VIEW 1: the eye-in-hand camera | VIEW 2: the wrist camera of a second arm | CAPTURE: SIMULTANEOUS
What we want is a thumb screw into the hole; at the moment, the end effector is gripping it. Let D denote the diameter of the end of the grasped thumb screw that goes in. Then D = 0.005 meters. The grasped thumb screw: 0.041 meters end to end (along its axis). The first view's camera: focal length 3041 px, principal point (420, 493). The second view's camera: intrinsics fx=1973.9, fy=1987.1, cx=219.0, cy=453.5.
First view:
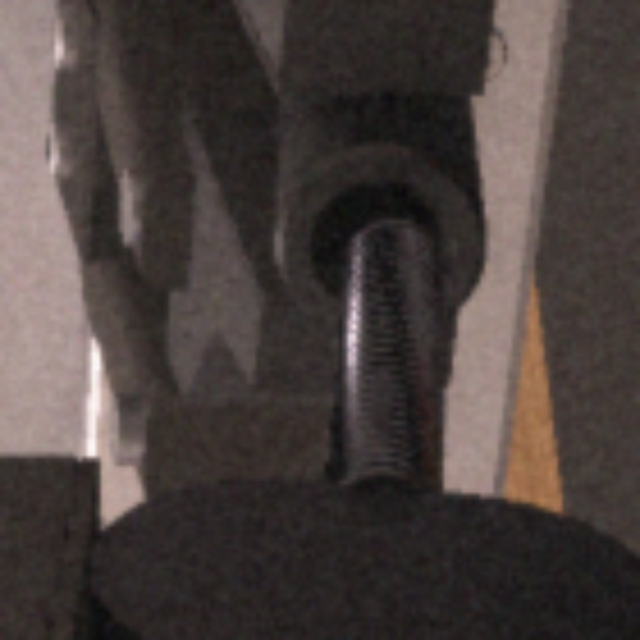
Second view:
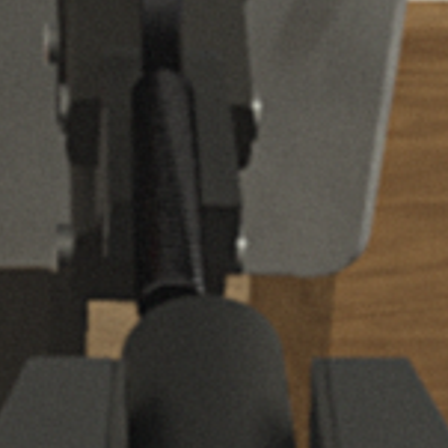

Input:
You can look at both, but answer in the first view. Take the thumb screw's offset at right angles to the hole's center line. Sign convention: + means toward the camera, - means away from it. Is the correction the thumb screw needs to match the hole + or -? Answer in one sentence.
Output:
The correction is -.

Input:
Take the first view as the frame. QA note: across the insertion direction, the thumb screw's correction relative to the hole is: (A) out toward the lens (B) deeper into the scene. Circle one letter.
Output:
B

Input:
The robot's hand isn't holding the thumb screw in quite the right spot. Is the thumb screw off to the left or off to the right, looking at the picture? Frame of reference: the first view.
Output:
It's off to the right.

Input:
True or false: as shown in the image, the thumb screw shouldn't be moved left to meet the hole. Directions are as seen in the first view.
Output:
False

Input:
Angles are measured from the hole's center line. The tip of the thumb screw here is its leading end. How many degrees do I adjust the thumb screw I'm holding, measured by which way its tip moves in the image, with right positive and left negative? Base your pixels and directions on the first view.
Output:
-2°
